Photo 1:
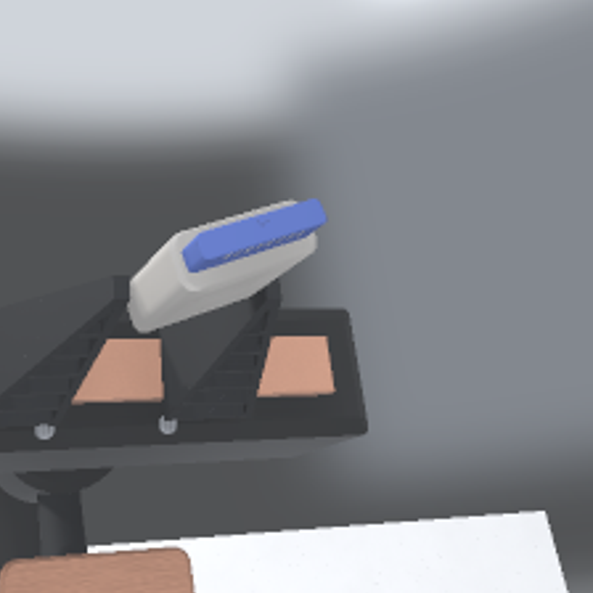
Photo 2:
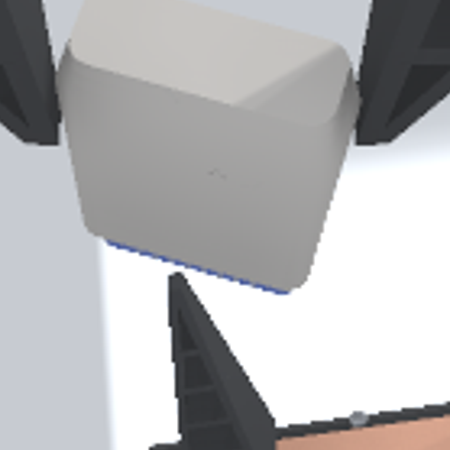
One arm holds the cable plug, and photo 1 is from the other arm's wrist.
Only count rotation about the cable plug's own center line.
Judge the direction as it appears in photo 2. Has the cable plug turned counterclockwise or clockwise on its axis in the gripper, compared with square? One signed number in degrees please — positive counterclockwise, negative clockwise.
-17

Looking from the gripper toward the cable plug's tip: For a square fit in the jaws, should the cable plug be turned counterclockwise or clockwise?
counterclockwise
